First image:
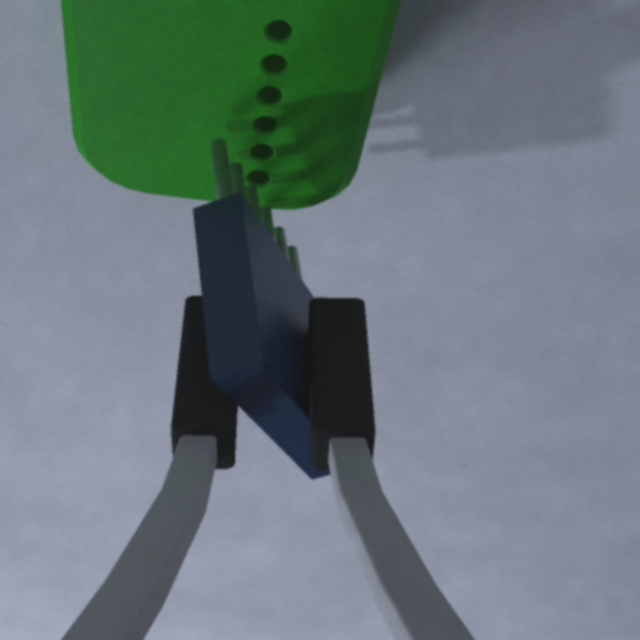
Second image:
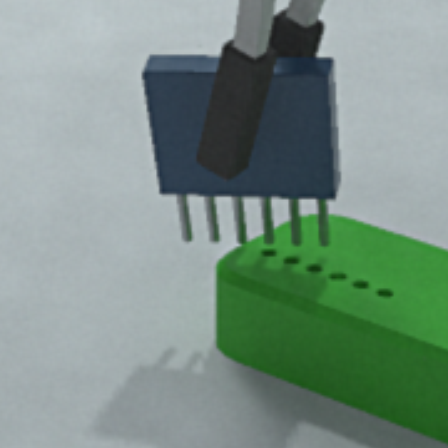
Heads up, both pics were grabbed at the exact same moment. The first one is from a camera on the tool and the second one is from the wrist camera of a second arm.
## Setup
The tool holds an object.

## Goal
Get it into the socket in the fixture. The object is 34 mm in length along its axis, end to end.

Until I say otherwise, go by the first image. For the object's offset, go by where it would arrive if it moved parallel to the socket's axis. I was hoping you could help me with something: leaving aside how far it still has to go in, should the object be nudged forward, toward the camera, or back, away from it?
forward
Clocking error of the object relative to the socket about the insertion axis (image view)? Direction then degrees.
CCW 27 deg
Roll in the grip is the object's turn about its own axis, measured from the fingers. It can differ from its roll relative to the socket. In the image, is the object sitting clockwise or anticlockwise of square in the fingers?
anticlockwise
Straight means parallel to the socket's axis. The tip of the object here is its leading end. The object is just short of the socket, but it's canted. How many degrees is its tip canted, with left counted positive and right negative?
+11°
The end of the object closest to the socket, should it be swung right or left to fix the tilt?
It should be swung right.
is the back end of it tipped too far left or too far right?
right
